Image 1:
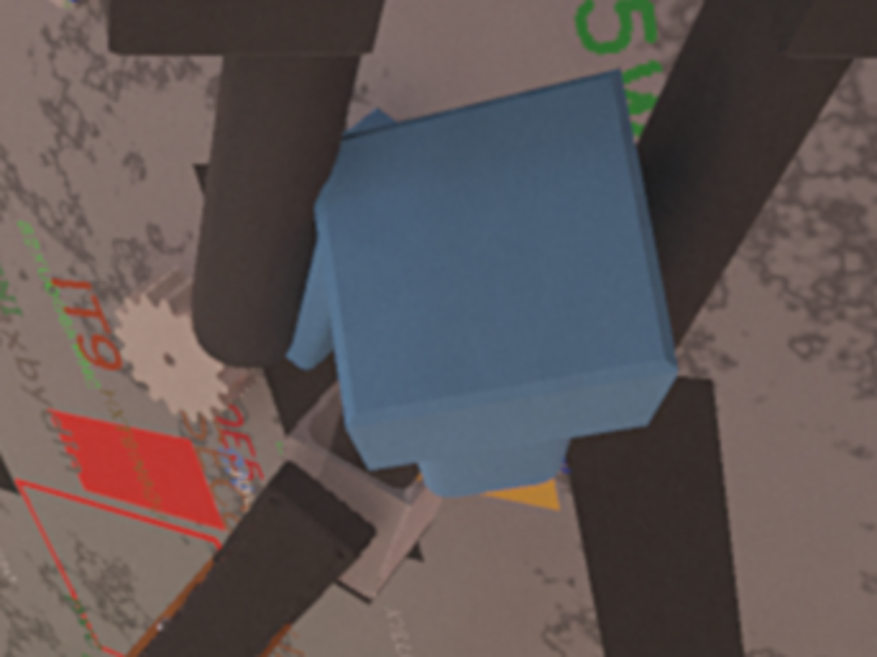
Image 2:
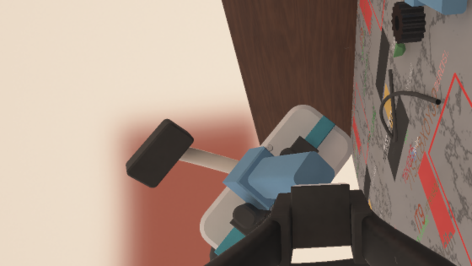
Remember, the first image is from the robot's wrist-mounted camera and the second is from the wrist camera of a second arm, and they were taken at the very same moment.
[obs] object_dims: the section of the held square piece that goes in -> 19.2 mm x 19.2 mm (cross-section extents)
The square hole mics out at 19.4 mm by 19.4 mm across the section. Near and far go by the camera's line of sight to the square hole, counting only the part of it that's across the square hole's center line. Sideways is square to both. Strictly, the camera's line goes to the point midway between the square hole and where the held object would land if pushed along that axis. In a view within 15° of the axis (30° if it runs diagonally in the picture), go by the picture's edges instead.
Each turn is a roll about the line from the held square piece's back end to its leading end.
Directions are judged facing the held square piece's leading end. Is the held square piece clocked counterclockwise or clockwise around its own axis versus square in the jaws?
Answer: clockwise
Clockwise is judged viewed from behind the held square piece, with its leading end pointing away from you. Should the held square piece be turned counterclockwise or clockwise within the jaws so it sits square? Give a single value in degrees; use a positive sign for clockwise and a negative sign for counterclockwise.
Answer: 5.1
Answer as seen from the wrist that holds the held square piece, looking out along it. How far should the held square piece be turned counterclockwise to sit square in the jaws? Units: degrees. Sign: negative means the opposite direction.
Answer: -5.1
